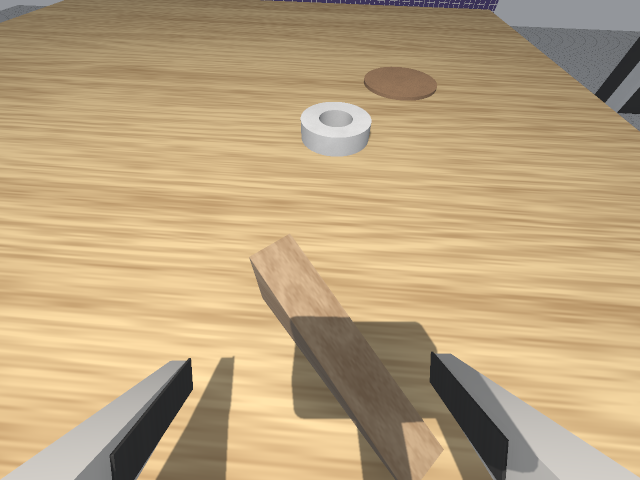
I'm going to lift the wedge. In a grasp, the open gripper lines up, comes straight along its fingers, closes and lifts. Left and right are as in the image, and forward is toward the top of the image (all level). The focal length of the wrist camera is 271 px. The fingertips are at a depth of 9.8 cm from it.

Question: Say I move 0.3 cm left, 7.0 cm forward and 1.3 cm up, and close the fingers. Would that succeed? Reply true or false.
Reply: false

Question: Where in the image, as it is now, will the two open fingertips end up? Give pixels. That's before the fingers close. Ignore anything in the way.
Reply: (219, 208) and (397, 207)

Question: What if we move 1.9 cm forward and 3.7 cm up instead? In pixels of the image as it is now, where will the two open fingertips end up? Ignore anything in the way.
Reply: (167, 274) and (454, 269)

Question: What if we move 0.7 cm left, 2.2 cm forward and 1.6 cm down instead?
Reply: (203, 329) and (391, 325)

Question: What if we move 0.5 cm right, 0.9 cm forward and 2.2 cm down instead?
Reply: (228, 363) and (420, 357)

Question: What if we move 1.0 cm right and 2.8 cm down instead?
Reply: (237, 388) and (430, 382)

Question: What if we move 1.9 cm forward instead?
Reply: (206, 320) and (418, 316)

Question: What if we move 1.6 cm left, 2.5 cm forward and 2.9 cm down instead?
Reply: (195, 331) and (367, 327)
